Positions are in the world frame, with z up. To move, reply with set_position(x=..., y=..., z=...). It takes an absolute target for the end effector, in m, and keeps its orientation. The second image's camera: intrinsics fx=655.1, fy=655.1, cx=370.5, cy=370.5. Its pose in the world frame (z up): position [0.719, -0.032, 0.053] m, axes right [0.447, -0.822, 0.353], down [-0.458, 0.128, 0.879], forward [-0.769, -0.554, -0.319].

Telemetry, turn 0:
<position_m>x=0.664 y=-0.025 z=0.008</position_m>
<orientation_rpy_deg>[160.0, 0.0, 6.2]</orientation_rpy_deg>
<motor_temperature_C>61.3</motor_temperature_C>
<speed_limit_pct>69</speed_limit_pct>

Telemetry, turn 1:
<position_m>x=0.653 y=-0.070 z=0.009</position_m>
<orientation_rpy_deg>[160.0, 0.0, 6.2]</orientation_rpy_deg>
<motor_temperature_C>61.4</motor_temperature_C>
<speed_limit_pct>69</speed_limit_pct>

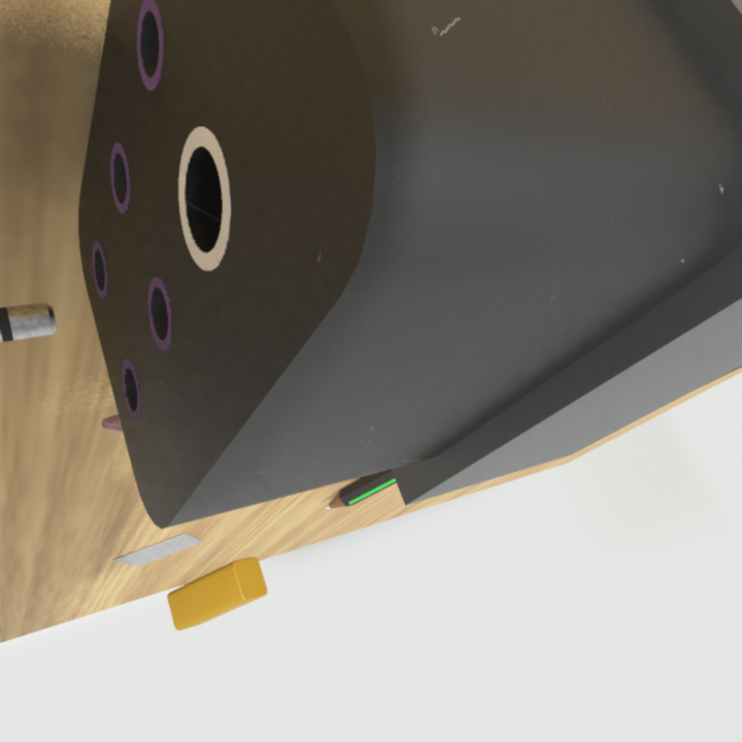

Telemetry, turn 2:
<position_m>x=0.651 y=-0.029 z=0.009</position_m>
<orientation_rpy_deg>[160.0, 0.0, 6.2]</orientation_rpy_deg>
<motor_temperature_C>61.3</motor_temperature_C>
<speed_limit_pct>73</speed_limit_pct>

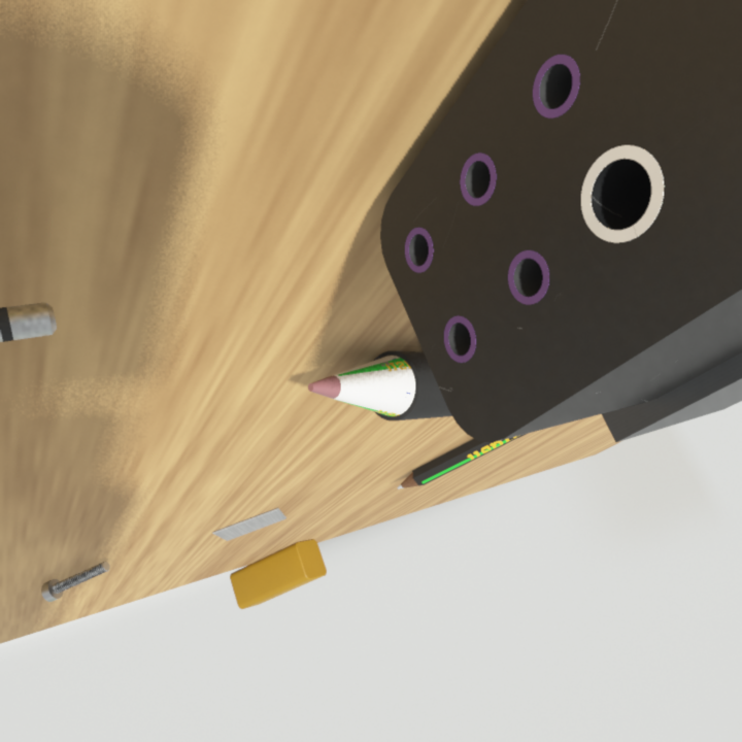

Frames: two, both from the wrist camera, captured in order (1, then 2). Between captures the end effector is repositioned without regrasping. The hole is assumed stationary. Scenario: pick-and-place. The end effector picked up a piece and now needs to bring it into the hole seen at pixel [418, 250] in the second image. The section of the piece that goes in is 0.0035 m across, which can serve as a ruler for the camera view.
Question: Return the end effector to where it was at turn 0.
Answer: set_position(x=0.664, y=-0.025, z=0.008)

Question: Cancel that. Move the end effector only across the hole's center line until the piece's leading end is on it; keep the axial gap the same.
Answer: set_position(x=0.660, y=-0.029, z=0.008)

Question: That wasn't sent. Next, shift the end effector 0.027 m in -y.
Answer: set_position(x=0.651, y=-0.056, z=0.009)
